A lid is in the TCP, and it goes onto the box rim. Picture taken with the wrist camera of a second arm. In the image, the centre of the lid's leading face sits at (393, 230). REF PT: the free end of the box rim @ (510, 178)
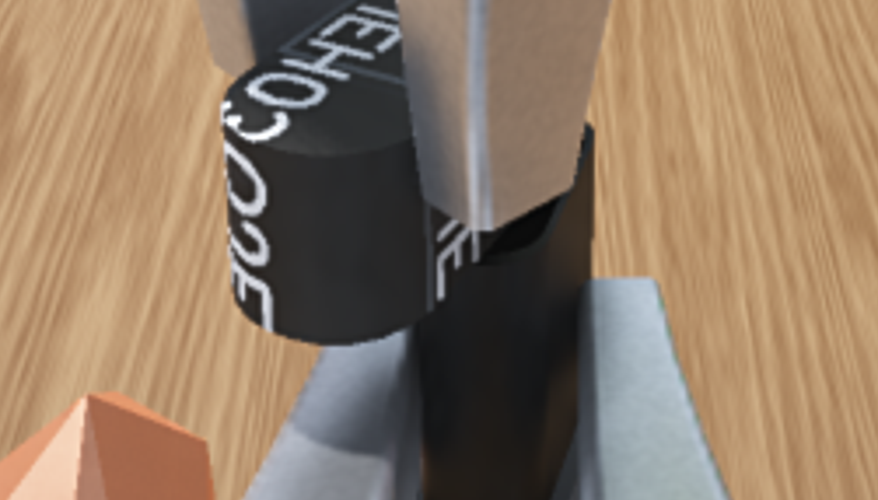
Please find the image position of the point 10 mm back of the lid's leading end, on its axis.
(391, 109)
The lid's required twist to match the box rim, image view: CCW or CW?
CCW
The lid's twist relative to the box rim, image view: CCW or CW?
CW
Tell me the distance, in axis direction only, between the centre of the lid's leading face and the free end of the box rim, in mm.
0 mm
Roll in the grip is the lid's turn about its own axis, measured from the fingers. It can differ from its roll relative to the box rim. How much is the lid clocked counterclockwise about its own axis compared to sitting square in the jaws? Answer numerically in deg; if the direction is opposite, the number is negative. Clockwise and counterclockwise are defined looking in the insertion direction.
19.7
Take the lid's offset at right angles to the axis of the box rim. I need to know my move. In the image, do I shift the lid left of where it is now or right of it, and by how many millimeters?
Right of it, 9 mm
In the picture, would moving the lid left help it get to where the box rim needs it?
No
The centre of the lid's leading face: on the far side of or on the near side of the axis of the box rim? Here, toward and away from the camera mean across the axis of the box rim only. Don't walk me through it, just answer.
Near side
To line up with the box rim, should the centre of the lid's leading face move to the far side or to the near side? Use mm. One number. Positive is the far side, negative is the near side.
7
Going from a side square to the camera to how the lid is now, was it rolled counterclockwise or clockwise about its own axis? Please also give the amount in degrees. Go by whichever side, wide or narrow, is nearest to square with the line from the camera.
Clockwise, 32.9 deg
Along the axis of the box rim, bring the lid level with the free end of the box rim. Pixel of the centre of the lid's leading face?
(393, 232)
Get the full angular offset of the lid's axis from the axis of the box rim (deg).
0.3 deg
